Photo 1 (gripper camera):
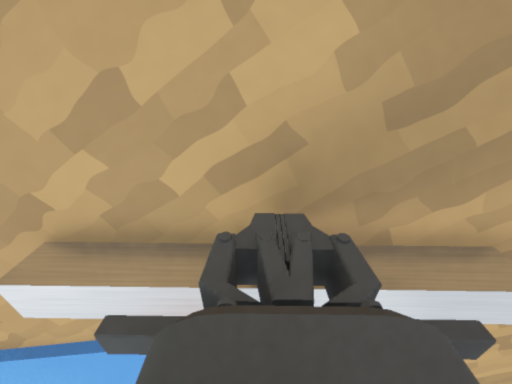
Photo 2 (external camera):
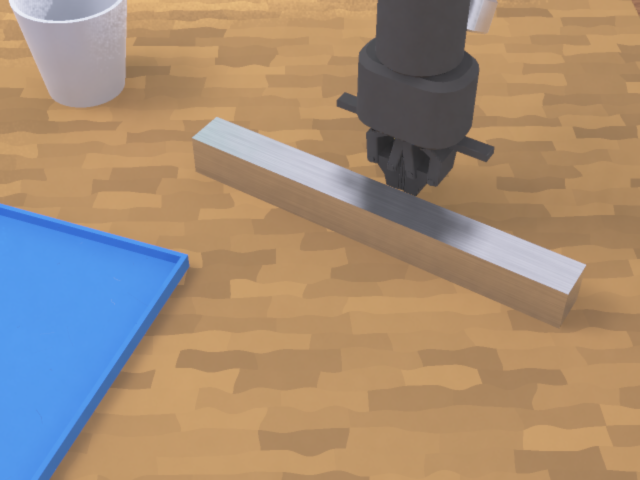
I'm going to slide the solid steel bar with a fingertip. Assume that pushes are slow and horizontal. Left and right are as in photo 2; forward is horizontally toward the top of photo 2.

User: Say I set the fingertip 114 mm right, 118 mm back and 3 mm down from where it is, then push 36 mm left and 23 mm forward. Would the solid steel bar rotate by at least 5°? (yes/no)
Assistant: no
